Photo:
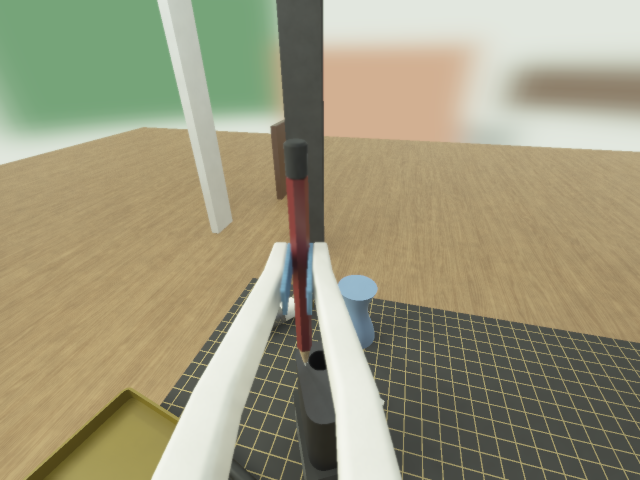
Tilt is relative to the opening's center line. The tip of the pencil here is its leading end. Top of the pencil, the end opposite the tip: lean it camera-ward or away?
Away
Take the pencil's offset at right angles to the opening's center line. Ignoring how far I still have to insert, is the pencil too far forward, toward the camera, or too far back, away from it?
It's too far forward.
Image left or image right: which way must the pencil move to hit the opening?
Image right
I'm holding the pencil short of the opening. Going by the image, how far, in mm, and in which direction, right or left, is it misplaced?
10 mm, left
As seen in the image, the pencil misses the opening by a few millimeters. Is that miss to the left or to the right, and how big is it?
To the left, 10 mm
